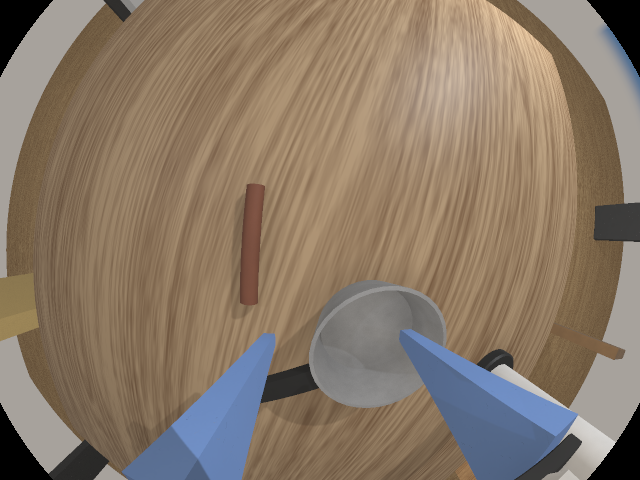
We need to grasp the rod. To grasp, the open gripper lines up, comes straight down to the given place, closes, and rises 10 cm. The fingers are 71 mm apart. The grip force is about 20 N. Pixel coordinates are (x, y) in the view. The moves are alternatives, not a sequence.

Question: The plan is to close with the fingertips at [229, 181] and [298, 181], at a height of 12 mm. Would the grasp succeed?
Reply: No.

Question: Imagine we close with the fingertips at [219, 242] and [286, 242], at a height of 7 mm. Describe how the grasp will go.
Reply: It's held firmly, and lifts cleanly.

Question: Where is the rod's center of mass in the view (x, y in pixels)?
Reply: [250, 244]

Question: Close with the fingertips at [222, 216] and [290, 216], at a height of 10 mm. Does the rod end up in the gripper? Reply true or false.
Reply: true

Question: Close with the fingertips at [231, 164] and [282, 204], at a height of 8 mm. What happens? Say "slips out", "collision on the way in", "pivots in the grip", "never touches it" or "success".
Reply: slips out

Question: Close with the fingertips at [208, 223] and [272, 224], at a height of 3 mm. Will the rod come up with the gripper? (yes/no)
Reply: yes
